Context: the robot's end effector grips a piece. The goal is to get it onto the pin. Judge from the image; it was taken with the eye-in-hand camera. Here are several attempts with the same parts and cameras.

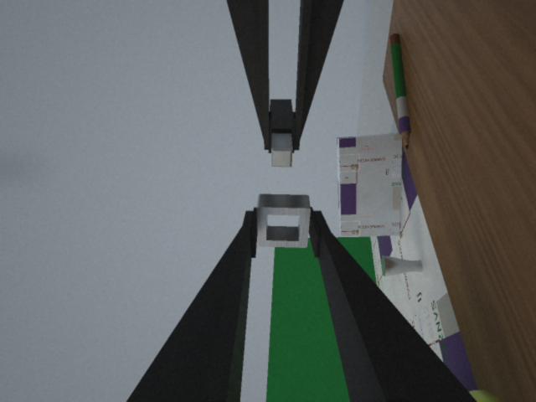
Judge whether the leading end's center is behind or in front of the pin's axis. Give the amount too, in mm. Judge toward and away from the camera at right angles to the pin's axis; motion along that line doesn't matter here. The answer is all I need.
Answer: In front, 4.8 mm

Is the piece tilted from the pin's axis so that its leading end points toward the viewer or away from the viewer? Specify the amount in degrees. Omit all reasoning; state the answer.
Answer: 0°

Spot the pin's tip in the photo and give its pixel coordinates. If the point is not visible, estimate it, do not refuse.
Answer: (281, 158)

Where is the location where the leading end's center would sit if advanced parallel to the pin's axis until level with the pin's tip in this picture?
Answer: (281, 152)

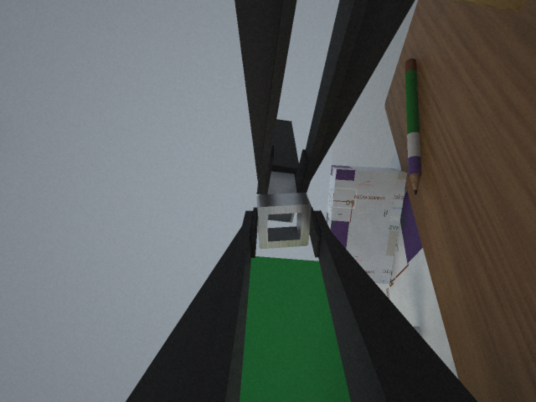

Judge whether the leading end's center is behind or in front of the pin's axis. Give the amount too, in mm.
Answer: Behind, 0.1 mm

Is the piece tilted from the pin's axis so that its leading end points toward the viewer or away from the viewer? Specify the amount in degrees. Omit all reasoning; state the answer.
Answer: Away, 3°

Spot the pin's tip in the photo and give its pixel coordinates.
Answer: (280, 212)

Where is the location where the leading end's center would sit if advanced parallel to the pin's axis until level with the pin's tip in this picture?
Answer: (281, 212)

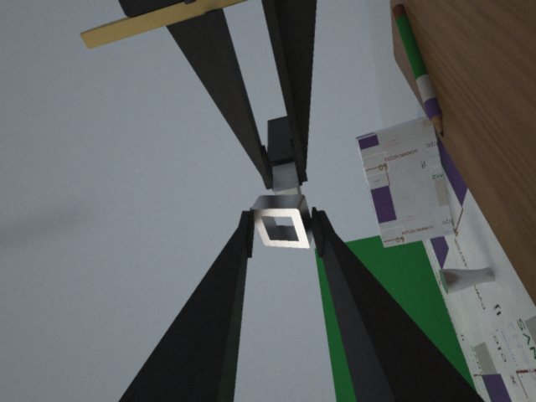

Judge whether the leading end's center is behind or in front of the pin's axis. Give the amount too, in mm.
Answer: In front, 6.3 mm

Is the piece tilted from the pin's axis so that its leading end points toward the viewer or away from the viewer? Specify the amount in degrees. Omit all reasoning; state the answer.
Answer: Toward, 3°

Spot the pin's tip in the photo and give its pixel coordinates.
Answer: (288, 198)

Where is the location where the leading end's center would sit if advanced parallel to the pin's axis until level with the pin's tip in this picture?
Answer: (284, 188)

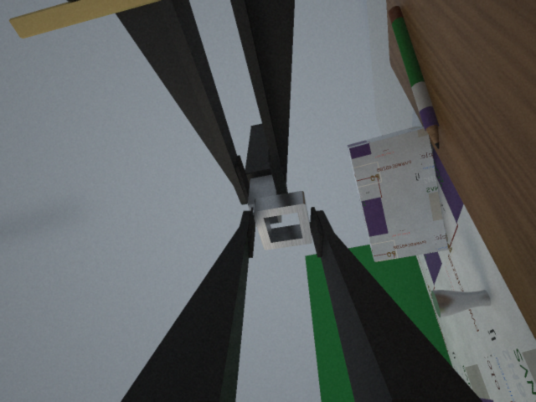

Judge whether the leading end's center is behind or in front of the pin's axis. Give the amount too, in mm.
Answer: In front, 2.1 mm

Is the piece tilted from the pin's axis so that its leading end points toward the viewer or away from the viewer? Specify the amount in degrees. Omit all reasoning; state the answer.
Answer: 0°

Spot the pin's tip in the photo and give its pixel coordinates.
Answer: (265, 215)

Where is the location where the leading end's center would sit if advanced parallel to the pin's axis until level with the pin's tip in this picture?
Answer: (283, 212)

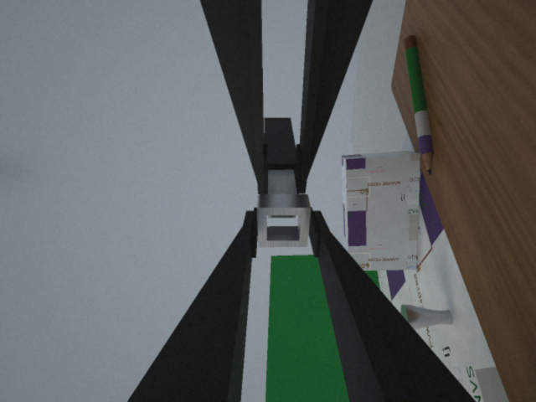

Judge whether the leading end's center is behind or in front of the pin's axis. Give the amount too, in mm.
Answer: 0.0 mm

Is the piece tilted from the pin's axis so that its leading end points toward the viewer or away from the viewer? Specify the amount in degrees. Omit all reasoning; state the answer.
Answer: 0°

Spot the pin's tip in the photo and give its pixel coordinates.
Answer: (282, 208)

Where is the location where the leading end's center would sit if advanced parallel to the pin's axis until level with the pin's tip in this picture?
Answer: (282, 208)

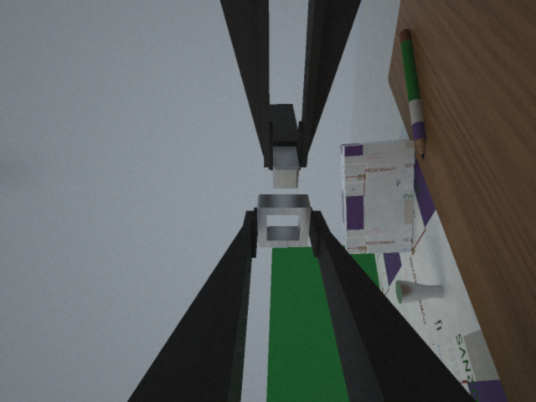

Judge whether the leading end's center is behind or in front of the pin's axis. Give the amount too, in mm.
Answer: Behind, 3.0 mm

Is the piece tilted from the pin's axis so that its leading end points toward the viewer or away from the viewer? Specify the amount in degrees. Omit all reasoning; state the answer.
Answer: 0°

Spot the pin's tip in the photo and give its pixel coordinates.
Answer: (286, 179)

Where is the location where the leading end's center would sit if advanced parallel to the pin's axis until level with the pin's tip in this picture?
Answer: (280, 184)

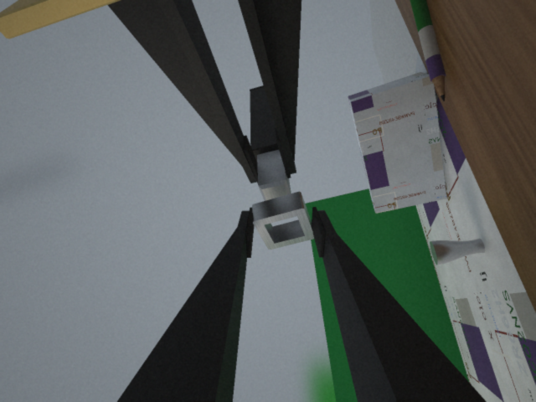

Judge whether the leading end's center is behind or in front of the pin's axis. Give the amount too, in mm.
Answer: Behind, 1.7 mm

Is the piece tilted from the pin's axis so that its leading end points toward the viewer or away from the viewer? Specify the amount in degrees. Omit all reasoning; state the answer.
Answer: 0°

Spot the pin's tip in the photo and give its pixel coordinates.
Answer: (275, 194)

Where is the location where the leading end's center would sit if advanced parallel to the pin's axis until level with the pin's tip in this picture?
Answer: (280, 196)

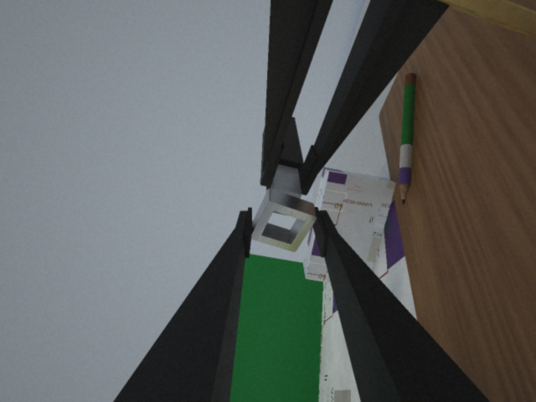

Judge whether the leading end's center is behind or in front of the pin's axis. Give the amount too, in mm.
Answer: Behind, 3.0 mm

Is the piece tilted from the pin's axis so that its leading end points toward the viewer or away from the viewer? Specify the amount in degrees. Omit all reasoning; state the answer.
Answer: Away, 1°

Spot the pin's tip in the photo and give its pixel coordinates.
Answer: (283, 204)

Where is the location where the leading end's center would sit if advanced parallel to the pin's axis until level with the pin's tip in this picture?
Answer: (281, 209)
